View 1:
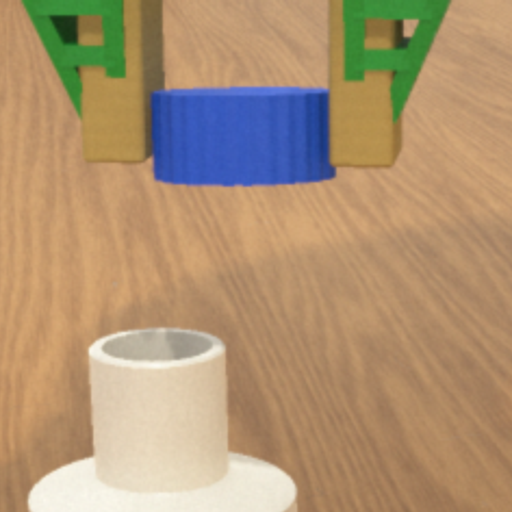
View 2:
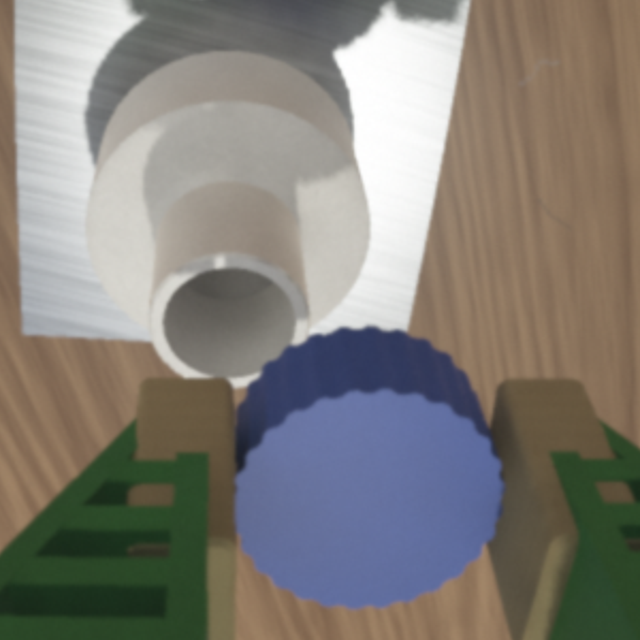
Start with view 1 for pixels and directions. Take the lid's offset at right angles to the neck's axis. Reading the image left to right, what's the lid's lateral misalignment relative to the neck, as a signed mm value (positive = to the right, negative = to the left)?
+12.8 mm

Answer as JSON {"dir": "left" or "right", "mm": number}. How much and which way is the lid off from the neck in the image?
{"dir": "right", "mm": 12.8}

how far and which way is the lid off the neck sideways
12.8 mm right

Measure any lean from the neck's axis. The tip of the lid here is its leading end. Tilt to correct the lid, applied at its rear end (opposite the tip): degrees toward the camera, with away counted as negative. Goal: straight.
6.1°

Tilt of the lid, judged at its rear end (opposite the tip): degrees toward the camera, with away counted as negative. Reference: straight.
-6.1°

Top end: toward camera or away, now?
away
